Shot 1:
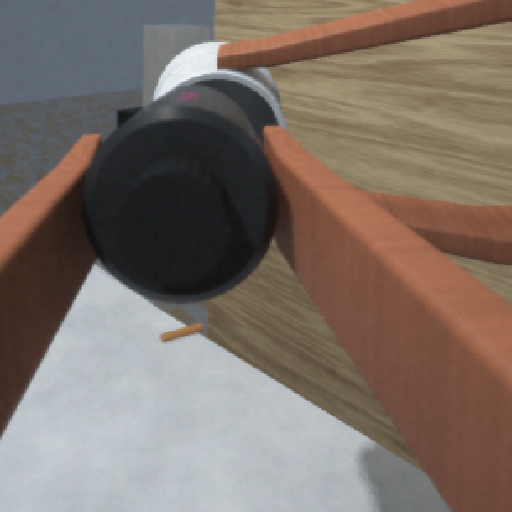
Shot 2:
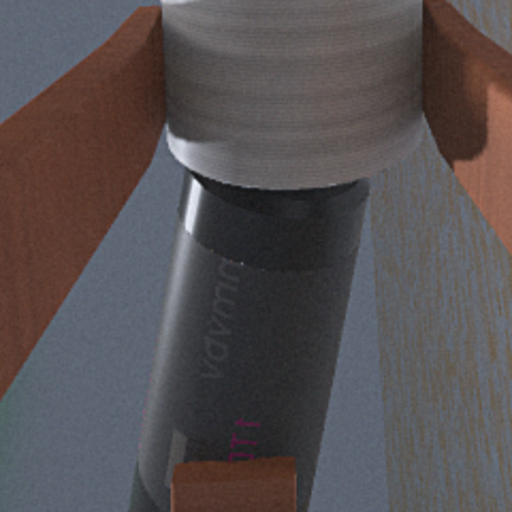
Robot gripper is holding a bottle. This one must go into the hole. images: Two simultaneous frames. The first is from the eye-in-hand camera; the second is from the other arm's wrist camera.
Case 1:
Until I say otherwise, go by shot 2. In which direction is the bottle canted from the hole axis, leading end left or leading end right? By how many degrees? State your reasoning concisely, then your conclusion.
Leading end at [280, 157]
50 mm back along its center line: [235, 411]
If it were straight, that would be at [287, 414]
The difference has a component of 52.0 px left
At about 5.39 px/mm, that's 52.0 / 5.39 = 9.6 mm
Its rear end leans asin(9.6 / 50) = 11° that way, so its leading end points right
=> 11° right
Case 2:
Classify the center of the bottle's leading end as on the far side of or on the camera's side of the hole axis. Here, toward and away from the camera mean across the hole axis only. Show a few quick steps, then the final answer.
Shot 2: leading end at [280, 157], hole at [295, 128]
Shot 1: leading end at [196, 141], hole at [217, 140]
Let g be the gap along the axis, d the offset away from shot 2's camera, and s the offset to the right in shot 2
s ≈ -2.7 mm
In shot 2 it looks 4.9 mm out along the axis: 0.92 g - 0.4 d = 4.9
In shot 1 it looks -6.1 mm across the axis (right is positive): -1.0 d + 0.01 s = -6.1
Solving: g = 8.0 mm, d = 6.1 mm
=> far side
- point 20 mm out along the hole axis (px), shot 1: [217, 165]
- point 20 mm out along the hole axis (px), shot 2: [298, 239]
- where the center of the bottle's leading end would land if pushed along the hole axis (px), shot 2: [279, 114]
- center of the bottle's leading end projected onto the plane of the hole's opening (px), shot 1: [196, 132]
